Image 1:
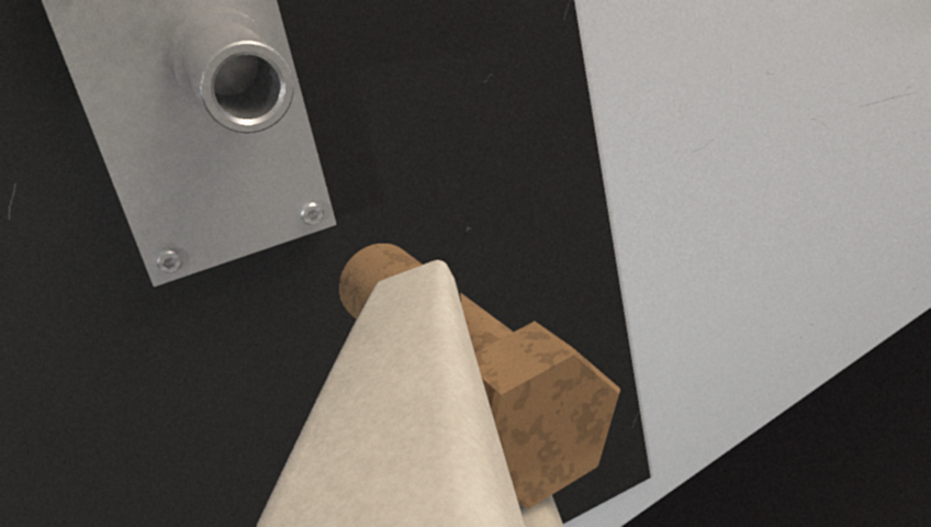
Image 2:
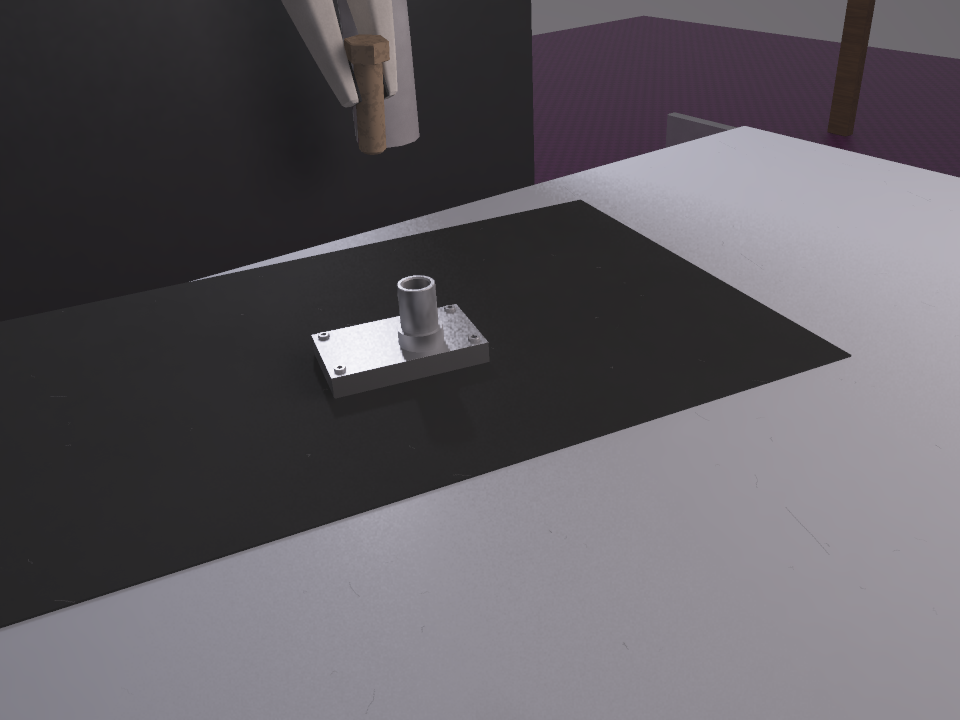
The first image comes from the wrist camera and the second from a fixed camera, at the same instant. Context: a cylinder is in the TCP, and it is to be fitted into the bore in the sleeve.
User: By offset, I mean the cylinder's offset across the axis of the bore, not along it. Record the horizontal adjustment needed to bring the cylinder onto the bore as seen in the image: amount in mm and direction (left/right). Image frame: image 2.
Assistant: 13.0 mm right
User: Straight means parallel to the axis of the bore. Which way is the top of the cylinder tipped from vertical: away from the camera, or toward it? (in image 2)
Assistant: toward
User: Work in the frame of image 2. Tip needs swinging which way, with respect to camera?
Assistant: Toward the camera.
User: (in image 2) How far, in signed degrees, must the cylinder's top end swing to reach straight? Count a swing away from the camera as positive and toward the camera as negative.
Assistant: +5°
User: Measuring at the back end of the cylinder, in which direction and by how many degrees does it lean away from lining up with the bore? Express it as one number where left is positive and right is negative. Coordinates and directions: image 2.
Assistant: -3°
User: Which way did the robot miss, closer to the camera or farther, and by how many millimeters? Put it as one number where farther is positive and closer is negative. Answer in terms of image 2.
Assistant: -4.2 mm
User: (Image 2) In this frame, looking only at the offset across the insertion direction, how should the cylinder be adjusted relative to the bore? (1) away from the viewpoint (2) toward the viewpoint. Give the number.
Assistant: 1
